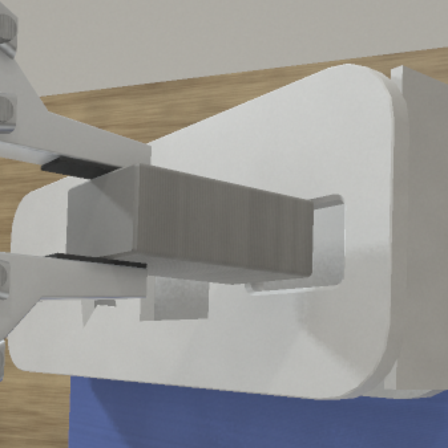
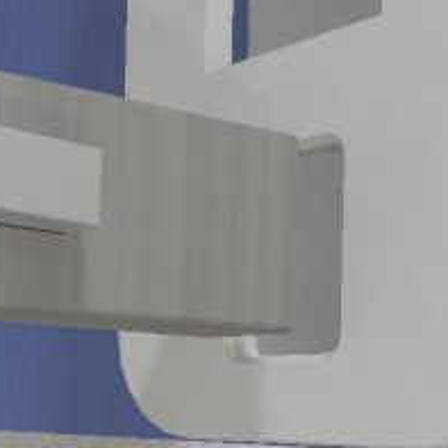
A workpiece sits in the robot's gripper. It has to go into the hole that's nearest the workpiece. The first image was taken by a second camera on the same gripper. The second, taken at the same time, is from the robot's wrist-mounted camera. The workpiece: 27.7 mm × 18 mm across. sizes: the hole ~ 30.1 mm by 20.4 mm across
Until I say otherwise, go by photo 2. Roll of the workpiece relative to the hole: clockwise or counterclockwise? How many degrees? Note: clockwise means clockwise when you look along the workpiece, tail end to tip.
0°
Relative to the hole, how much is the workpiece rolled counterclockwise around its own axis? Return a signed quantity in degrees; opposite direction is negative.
0
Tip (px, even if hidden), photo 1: [270, 245]
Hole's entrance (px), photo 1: [291, 248]
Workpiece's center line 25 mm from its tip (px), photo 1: [192, 233]
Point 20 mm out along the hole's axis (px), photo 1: [232, 238]
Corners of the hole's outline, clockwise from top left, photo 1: [249, 216], [342, 197], [340, 284], [247, 291]
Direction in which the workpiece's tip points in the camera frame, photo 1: [0.84, 0.05, 0.54]
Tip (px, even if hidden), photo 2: [251, 240]
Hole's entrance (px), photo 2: [280, 253]
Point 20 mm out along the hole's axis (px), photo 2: [178, 239]
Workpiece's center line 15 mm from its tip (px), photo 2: [172, 229]
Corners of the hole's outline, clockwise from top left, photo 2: [232, 163], [338, 138], [333, 353], [228, 356]
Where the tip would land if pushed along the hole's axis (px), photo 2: [280, 244]
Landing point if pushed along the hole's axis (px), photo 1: [287, 248]
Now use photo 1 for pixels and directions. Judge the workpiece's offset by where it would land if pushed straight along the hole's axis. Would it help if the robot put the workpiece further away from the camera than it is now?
No
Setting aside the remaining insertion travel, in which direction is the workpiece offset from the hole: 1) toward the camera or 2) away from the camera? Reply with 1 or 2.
2
